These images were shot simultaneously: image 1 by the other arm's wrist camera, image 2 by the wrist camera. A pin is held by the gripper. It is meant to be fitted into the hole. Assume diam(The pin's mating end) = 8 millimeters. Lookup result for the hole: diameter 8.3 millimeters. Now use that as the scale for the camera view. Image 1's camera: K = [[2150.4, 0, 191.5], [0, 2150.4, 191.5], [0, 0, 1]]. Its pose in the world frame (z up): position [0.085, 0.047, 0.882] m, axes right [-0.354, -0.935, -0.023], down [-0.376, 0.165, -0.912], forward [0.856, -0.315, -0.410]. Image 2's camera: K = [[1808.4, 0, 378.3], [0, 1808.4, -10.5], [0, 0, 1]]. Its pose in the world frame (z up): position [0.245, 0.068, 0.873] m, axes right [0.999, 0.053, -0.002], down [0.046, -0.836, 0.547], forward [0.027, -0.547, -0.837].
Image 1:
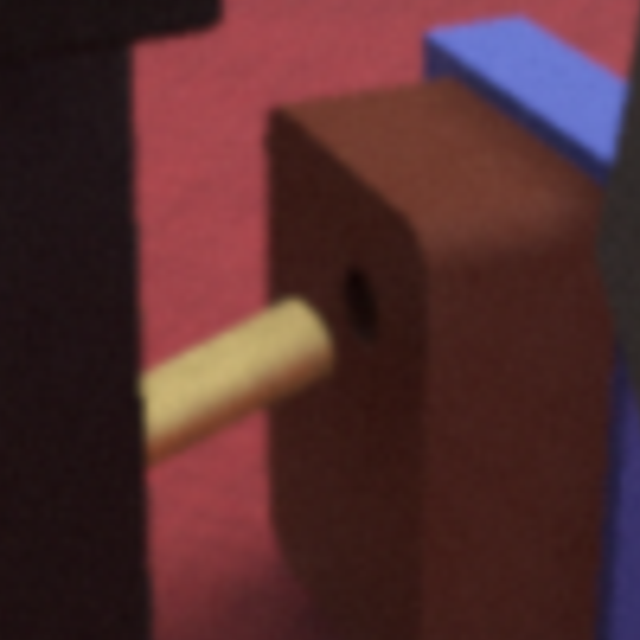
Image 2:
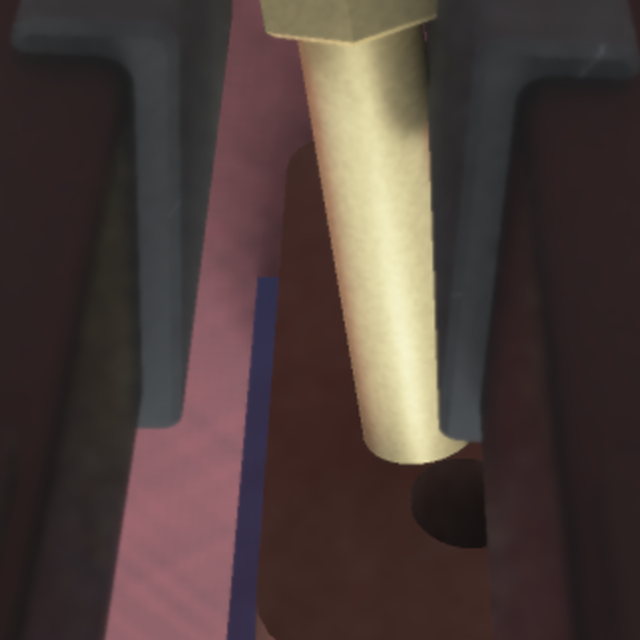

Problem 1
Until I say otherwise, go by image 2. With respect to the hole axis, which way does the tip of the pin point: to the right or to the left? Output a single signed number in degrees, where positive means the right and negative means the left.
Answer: 11.9

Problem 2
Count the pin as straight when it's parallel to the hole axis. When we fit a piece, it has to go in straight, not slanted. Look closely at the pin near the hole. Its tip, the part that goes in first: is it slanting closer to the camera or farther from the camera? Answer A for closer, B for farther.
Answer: A

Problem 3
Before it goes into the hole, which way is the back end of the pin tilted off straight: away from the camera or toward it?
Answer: The back end is tilted 9.9° away from the camera.
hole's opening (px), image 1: (360, 306)
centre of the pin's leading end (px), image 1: (308, 337)
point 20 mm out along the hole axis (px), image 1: (170, 344)
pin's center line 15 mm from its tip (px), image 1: (177, 405)
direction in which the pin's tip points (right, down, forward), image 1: [0.83, -0.40, 0.38]
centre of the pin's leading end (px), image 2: (420, 427)
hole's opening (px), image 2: (466, 502)
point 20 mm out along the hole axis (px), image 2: (491, 294)
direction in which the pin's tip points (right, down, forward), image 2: [0.13, 0.92, 0.37]
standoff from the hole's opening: 7.3 mm
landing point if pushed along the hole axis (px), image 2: (413, 499)
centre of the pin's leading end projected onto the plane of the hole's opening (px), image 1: (377, 323)
